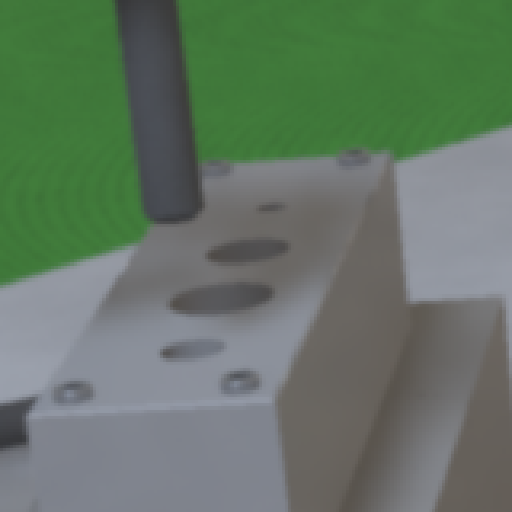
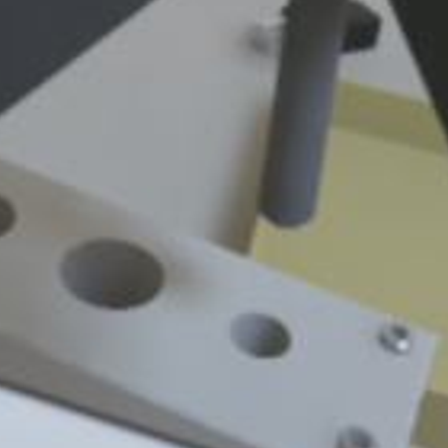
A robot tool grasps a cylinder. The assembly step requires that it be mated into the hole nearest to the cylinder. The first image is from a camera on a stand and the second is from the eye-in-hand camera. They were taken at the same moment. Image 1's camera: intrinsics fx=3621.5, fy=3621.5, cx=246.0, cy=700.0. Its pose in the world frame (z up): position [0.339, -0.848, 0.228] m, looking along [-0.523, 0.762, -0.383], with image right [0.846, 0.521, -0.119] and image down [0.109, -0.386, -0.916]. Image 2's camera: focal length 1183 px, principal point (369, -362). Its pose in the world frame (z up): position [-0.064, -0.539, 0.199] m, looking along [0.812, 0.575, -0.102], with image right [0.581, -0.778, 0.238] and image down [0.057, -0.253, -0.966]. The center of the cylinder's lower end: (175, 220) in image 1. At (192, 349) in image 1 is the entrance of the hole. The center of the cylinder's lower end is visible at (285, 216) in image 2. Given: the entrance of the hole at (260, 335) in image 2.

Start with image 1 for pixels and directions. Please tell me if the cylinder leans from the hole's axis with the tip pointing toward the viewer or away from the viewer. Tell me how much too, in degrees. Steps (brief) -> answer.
Tip at (175, 220)
20 mm back along its center line: (155, 72)
If it were straight, that would be at (156, 74)
The difference has a component of 3.0 px away from the viewer
At about 1.66 px/mm, that's 3.0 / 1.66 = 1.8 mm
Its tail end leans asin(1.8 / 20) = 5° that way, so its tip points toward the viewer
Final answer: 5° toward
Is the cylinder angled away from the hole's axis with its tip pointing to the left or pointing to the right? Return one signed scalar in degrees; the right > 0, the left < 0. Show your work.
Tip at (175, 220)
20 mm back along its center line: (155, 72)
If it were straight, that would be at (156, 74)
The difference has a component of 0.4 px to the left
At about 7.5 px/mm, that's 0.4 / 7.5 = 0.1 mm
Its tail end leans asin(0.1 / 20) = 0° that way
Final answer: 0
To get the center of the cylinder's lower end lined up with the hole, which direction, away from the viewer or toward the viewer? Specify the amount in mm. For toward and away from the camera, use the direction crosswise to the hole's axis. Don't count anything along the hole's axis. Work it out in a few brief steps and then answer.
Image 1: tip at (175, 220), hole at (192, 349)
Image 2: tip at (285, 216), hole at (260, 335)
Let g be the gap along the axis, d the offset away from image 1's camera, and s the offset to the right in image 1
s ≈ 0.0 mm
In image 1 it looks 17.6 mm out along the axis: 0.96 g + 0.29 d = 17.6
In image 2 it looks -0.7 mm across the axis (right is positive): -1.0 d - 0.04 s = -0.7
Solving: g = 18.1 mm, d = 0.7 mm
Final answer: 0.7 mm toward
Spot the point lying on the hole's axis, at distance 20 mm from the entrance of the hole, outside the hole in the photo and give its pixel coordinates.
(174, 208)
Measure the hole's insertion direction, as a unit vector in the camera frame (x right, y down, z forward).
[0.12, 0.92, 0.38]
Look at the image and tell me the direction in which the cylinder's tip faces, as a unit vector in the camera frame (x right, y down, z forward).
[0.13, 0.95, 0.30]
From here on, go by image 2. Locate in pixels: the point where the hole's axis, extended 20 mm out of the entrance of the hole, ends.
(293, 206)
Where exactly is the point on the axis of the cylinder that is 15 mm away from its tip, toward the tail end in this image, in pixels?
(300, 116)
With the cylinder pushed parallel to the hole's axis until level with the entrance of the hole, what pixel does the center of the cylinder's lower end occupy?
(255, 334)
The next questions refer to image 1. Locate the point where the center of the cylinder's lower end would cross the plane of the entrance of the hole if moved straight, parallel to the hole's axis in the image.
(191, 348)
